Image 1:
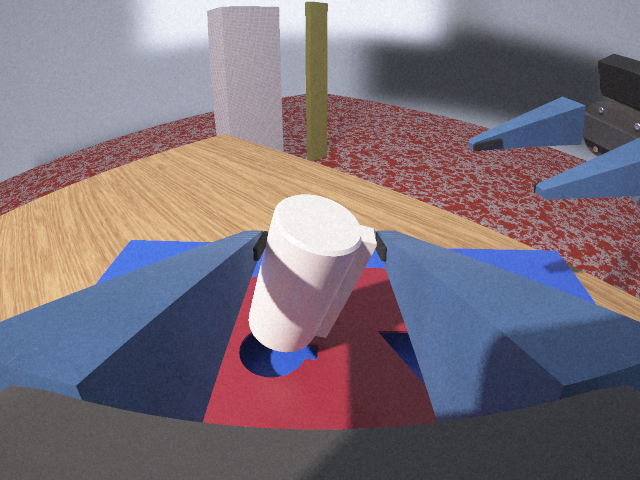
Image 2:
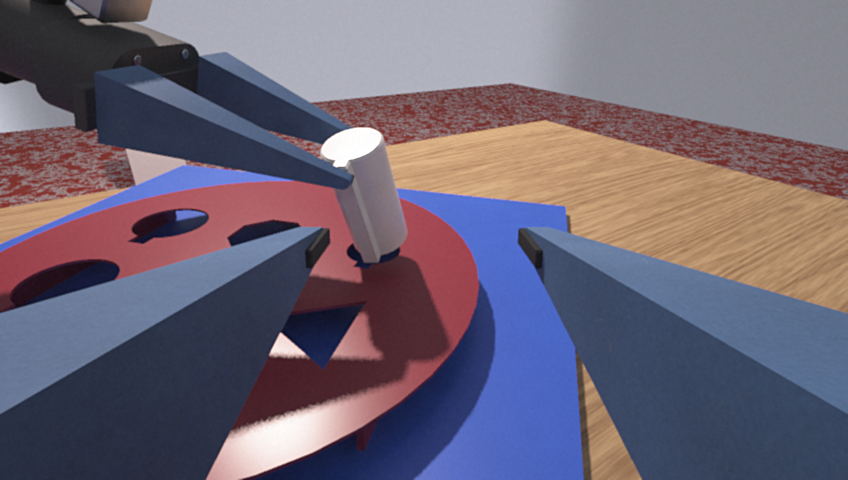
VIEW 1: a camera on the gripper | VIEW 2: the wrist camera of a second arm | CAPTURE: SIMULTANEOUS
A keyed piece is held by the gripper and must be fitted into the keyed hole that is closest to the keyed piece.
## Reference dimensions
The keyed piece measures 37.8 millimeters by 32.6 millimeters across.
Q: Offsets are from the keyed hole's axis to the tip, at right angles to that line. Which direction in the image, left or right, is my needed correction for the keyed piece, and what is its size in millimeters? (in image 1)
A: Left, 6.2 mm
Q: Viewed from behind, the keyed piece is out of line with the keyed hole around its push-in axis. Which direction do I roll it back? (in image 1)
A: Clockwise
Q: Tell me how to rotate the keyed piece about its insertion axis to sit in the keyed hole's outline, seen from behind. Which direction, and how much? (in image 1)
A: Clockwise, 3 degrees
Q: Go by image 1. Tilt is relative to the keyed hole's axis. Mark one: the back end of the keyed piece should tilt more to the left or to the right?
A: left
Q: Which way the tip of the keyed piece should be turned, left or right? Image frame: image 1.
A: It should be turned to the right.
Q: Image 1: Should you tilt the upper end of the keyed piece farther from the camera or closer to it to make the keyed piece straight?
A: farther
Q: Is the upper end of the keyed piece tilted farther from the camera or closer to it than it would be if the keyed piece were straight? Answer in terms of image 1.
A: closer
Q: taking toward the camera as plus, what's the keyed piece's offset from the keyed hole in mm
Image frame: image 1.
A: -5.5 mm
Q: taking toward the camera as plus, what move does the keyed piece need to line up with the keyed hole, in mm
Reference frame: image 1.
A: +5.5 mm
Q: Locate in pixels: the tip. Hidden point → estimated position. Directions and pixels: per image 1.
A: [282, 323]
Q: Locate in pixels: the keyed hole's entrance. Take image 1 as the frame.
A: [272, 349]
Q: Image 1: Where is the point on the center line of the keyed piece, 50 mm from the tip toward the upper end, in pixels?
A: [309, 249]
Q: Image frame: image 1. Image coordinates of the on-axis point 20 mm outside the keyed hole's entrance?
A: [268, 321]
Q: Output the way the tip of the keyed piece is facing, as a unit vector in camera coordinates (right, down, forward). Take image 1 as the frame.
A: [-0.28, 0.73, 0.63]
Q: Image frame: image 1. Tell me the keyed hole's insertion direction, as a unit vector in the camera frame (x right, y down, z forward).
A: [0.00, 0.84, 0.54]
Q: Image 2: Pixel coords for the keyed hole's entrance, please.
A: [373, 250]
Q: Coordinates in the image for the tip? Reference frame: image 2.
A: [380, 237]
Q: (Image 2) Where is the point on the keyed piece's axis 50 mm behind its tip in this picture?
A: [358, 167]
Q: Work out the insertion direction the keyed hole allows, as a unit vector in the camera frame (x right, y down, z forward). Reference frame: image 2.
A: [-0.02, 0.89, 0.46]
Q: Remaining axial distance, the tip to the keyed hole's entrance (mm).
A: 12.0 mm
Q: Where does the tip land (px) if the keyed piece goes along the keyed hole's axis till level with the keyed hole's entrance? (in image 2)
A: [381, 255]
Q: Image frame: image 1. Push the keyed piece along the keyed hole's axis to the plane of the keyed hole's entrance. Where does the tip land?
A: [284, 339]
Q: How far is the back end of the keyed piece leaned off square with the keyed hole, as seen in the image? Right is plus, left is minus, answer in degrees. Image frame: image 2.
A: -12°
